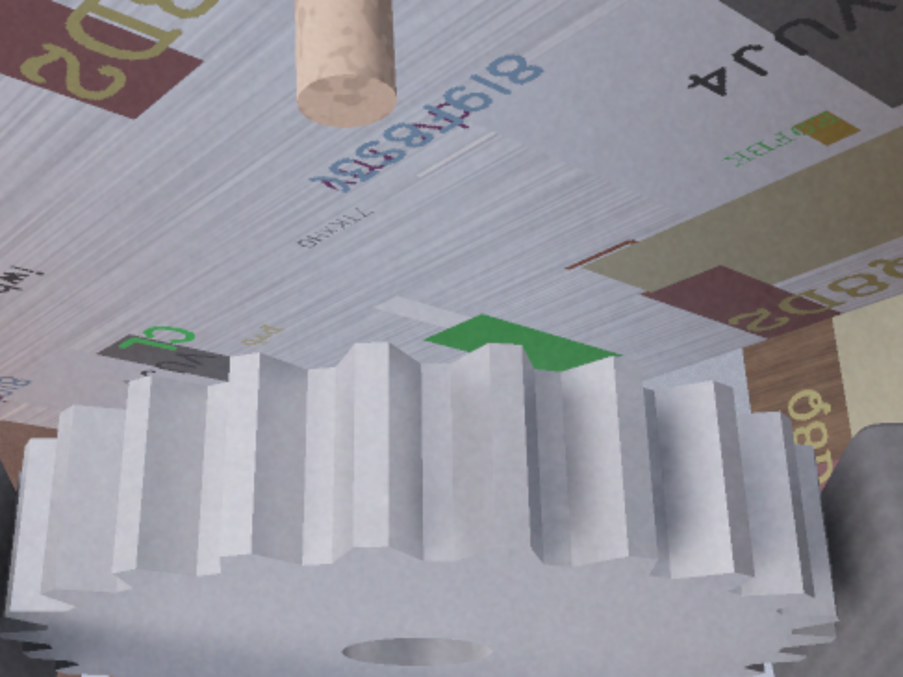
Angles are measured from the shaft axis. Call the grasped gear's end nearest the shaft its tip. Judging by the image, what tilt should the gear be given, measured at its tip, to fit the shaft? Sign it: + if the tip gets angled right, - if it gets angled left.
-2°

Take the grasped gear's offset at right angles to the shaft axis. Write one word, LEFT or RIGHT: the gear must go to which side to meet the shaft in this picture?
LEFT

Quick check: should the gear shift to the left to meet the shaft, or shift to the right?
It should shift to the left.

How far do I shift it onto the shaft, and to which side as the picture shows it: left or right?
3 mm to the left

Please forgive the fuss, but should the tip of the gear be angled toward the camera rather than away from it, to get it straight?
Yes

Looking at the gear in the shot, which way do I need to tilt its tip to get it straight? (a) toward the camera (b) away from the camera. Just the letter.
a

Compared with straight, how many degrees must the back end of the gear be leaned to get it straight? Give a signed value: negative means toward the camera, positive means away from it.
+4°

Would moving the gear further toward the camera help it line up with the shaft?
No

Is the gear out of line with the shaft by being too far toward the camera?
Yes

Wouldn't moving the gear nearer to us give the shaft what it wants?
No
